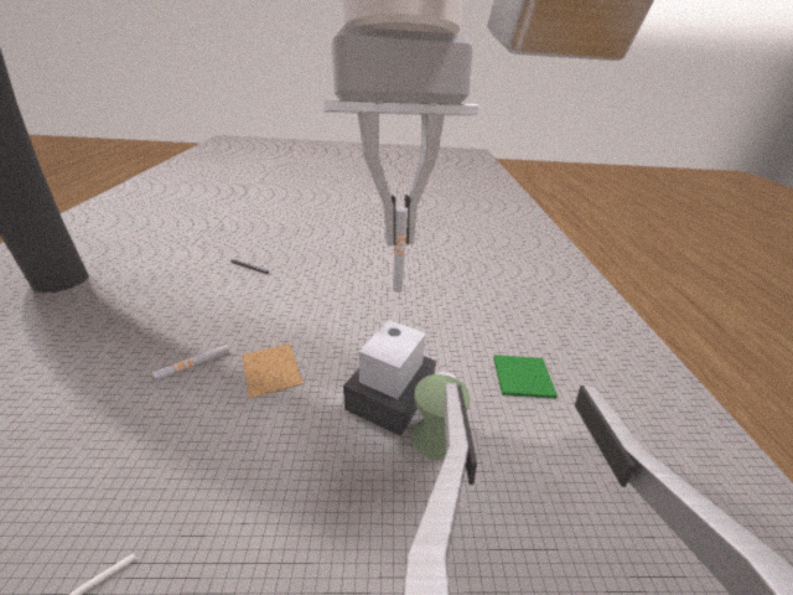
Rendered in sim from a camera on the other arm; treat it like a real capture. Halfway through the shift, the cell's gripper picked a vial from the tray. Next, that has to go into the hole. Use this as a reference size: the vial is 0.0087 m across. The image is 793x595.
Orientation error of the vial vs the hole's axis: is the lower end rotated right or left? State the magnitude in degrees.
0°
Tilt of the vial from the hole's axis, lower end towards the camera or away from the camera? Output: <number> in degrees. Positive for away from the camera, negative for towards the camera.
0
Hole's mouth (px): [394, 331]
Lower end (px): [397, 290]
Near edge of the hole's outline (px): [394, 336]
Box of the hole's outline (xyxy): [387, 327, 401, 336]
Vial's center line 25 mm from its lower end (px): [398, 263]
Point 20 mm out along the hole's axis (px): [395, 313]
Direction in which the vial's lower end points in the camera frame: [-0.05, 0.82, 0.57]
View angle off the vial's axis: 58°
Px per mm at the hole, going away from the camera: 0.7
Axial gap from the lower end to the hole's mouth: 43.1 mm
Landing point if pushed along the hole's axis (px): [395, 330]
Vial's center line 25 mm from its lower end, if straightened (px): [398, 263]
